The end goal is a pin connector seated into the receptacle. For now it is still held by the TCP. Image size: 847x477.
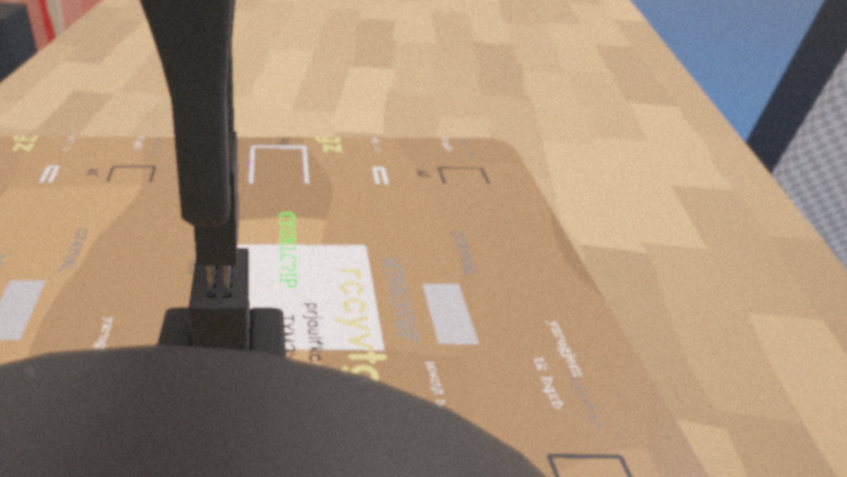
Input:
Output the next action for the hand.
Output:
It's lined up and straight, so slide it straight in.

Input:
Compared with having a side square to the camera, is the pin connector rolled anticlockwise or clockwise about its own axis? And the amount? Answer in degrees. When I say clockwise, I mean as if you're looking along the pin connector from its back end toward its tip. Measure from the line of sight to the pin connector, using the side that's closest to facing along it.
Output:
5° clockwise
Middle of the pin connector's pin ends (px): (220, 275)
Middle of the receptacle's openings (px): (220, 275)
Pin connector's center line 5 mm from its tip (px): (219, 249)
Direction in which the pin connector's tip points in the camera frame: [0.00, 0.81, 0.58]
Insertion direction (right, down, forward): [0.00, 0.81, 0.58]
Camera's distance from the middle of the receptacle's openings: 10.3 cm
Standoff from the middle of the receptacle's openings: 0.1 mm
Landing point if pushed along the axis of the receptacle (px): (220, 275)
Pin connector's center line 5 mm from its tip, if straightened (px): (219, 249)
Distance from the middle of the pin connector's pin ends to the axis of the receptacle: 0.0 mm
